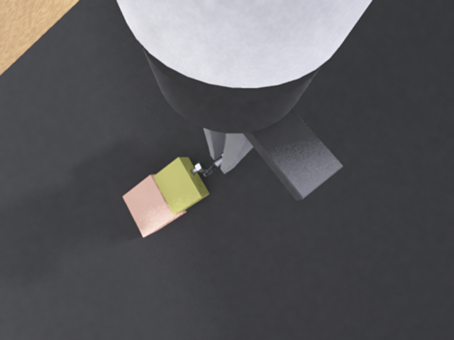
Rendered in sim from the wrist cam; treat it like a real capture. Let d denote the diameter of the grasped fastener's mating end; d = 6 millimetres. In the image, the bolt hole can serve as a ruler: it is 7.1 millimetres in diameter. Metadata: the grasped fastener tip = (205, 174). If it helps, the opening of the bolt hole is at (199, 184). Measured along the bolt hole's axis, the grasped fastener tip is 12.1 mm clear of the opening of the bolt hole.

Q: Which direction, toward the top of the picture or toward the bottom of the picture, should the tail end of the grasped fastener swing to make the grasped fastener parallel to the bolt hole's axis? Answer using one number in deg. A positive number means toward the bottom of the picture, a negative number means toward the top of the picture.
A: 6
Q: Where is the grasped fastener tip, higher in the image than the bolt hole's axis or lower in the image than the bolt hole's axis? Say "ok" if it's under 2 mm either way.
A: higher
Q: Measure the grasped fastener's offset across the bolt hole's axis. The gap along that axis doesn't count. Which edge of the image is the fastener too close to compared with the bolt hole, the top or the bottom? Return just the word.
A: top
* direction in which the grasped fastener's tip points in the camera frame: [-0.73, 0.61, 0.29]
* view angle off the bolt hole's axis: 63 degrees
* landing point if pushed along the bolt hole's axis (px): (196, 180)
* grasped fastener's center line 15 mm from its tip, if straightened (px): (216, 166)
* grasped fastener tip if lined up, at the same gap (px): (208, 177)
